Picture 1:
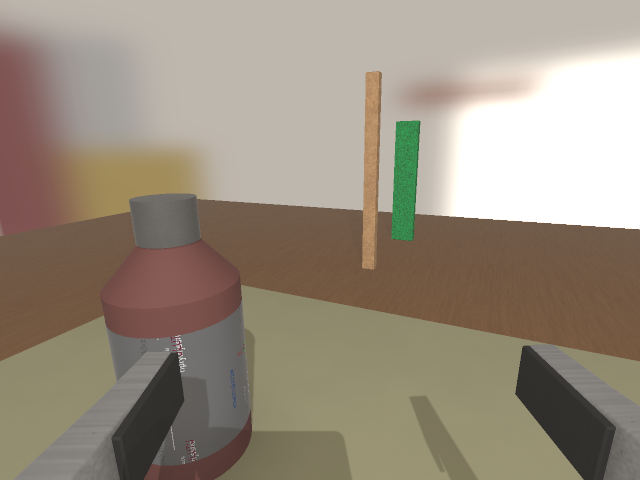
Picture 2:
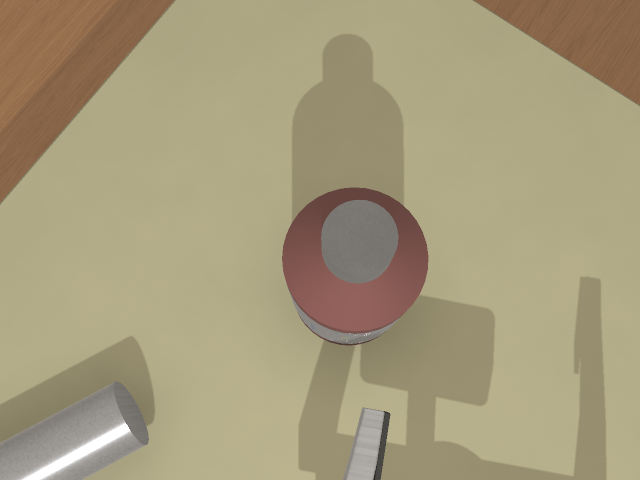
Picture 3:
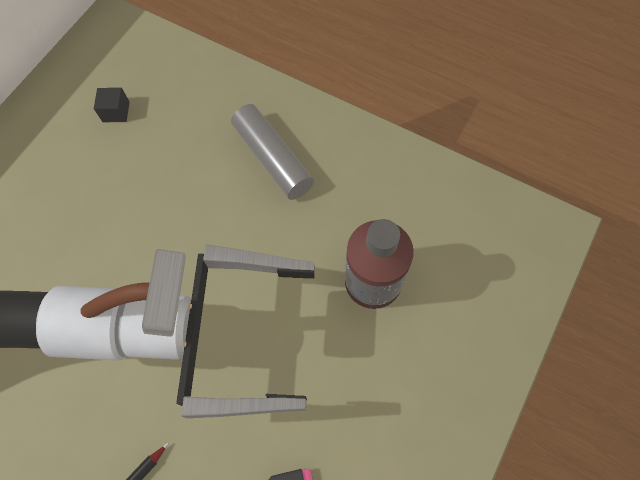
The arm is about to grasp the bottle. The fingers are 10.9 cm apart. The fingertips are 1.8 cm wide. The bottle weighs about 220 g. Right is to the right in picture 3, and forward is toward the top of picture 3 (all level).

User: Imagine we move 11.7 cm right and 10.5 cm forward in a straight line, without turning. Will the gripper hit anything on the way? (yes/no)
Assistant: yes
